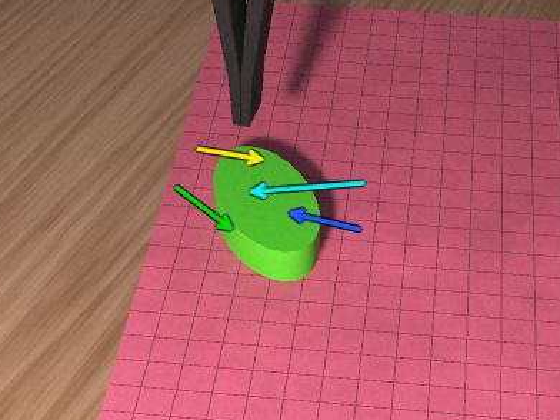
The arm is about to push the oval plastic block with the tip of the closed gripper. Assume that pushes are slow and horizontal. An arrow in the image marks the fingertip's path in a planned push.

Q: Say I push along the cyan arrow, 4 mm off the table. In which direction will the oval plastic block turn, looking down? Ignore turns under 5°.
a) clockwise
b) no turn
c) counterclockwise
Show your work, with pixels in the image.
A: The push goes from [362, 183] to [252, 191].
In the image, it goes mostly left.
The center of mass is at [266, 211]. Projected to the push's height, it's at [266, 219].
The push's line passes above the center of mass.
Pushing left, above the center of mass, turns it counterclockwise.
Answer: c
